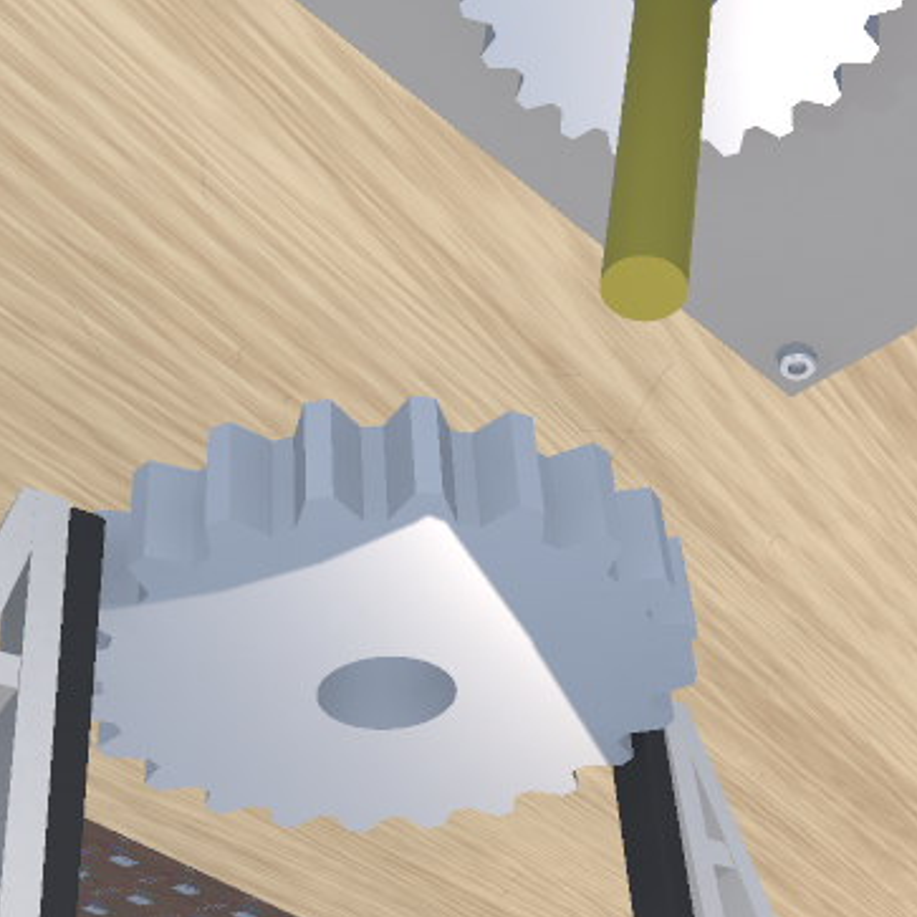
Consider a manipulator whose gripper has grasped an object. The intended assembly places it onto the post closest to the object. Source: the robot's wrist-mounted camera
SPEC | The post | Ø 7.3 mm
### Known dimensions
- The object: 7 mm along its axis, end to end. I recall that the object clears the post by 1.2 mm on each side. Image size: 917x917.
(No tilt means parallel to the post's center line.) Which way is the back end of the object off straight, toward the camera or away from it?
Toward the camera, by 3°.
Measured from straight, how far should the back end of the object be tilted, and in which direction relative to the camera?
3°, away from the camera
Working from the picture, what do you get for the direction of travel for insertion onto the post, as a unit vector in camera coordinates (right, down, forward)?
[0.13, -0.88, 0.46]
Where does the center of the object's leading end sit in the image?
x=382, y=608
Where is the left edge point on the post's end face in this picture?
x=600, y=283
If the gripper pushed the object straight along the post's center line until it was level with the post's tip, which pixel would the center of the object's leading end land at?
x=448, y=267
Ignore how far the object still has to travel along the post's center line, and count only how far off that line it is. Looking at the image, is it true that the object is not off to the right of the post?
Yes
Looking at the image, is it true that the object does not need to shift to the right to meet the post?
No
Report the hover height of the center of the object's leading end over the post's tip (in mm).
34
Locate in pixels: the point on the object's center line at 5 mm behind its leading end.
x=385, y=667
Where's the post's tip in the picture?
x=643, y=289
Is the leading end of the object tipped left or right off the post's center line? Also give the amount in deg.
12 degrees left
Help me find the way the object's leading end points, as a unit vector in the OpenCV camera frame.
[-0.08, -0.86, 0.50]
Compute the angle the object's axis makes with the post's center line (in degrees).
12
